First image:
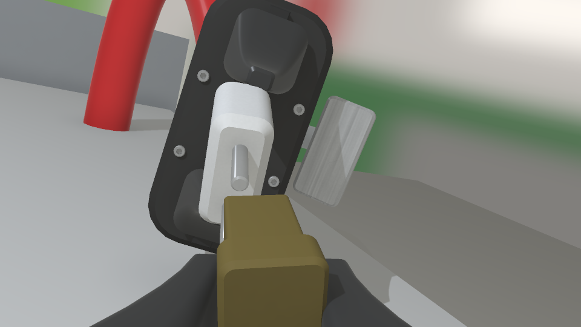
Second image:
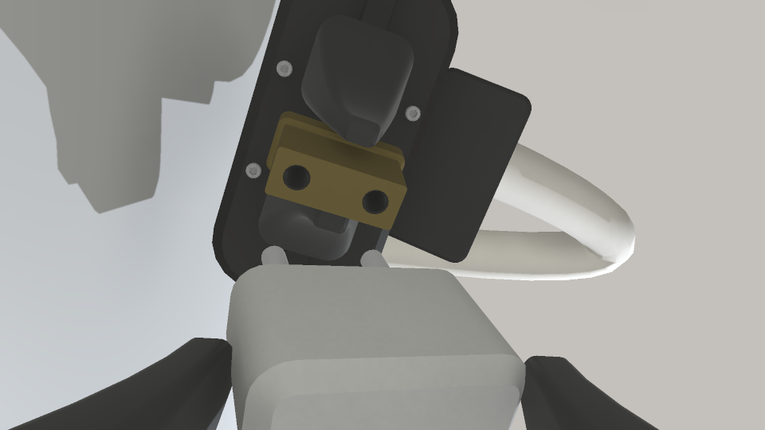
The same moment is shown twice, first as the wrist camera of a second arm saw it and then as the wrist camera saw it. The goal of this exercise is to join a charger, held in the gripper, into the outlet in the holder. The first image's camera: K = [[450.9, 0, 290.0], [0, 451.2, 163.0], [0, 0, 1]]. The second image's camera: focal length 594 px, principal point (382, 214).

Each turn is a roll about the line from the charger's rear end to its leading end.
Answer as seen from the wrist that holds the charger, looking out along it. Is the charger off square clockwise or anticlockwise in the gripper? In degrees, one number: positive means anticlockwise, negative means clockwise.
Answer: -10
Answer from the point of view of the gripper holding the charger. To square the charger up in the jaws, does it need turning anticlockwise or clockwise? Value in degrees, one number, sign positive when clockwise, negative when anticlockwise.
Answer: -10
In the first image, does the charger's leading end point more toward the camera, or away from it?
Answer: toward
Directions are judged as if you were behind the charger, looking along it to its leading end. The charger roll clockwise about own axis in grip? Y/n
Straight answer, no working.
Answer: yes
